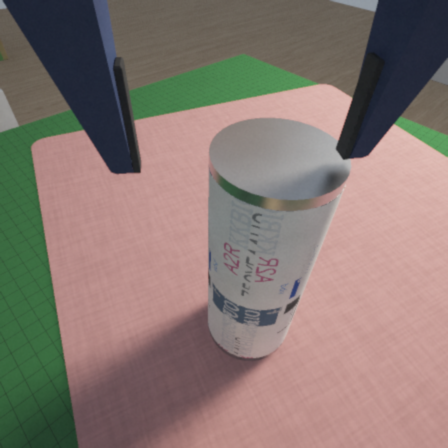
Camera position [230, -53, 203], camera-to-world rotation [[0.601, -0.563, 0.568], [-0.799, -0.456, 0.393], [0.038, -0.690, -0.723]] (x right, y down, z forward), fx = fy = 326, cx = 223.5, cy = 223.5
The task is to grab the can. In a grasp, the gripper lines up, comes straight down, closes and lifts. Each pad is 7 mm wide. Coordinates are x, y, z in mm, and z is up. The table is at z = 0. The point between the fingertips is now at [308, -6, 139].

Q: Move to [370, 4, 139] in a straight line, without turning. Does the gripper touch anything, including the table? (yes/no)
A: no
